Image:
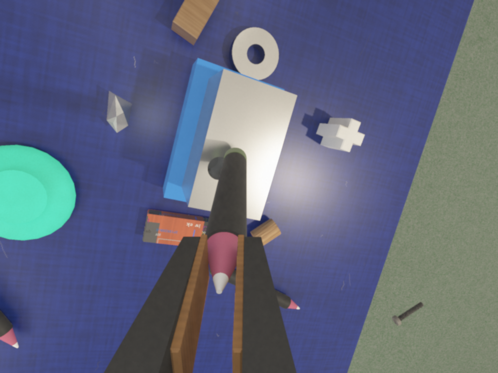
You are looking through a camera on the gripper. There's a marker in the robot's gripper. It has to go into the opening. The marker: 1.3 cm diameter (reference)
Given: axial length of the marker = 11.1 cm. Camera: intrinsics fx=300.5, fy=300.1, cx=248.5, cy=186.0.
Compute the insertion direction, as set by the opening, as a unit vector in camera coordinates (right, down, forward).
[-0.29, -0.23, 0.93]
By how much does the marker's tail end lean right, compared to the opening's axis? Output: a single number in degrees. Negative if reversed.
-16
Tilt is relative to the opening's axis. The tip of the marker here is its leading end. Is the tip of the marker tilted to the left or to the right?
The tip is tilted to the right.
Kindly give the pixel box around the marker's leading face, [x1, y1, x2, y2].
[226, 148, 244, 167]
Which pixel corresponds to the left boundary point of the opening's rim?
[207, 169]
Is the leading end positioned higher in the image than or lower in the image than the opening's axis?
Higher
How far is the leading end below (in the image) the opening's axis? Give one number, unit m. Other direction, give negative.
-0.007
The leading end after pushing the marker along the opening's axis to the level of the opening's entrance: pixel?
[232, 156]
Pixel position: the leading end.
[235, 158]
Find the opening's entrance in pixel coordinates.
[219, 168]
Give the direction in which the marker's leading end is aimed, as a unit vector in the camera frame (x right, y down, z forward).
[-0.01, -0.37, 0.93]
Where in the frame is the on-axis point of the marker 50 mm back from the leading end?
[231, 191]
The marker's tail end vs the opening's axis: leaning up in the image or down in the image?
Down
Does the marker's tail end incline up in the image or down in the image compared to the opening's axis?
Down
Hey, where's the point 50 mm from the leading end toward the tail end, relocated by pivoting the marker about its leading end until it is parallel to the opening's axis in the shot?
[264, 174]
